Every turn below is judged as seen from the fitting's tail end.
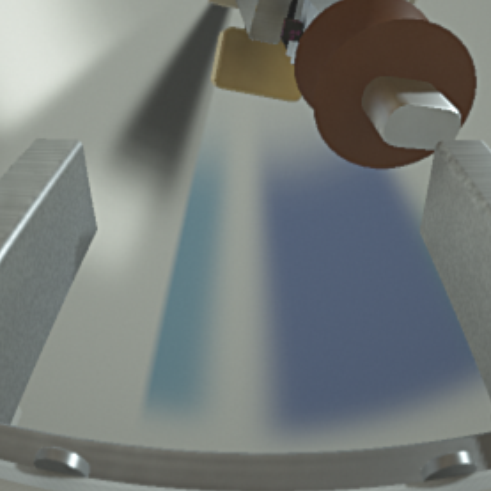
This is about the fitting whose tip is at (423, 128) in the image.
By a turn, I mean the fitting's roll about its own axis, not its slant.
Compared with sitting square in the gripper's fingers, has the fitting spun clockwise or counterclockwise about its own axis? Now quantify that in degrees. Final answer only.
clockwise, 4°
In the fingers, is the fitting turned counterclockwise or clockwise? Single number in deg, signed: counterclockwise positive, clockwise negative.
-4
